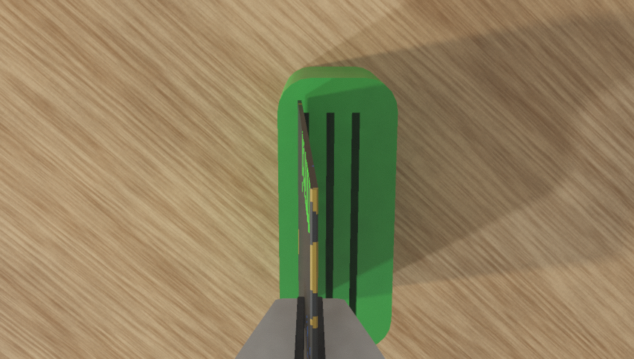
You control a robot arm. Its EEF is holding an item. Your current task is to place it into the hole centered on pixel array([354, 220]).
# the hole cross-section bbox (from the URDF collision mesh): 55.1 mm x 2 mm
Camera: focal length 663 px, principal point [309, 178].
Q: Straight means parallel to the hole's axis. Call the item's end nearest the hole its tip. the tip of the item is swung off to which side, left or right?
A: left
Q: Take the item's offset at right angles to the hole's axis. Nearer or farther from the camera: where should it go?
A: farther
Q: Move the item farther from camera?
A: Yes
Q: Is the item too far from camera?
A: No
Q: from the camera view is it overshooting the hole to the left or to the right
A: to the left
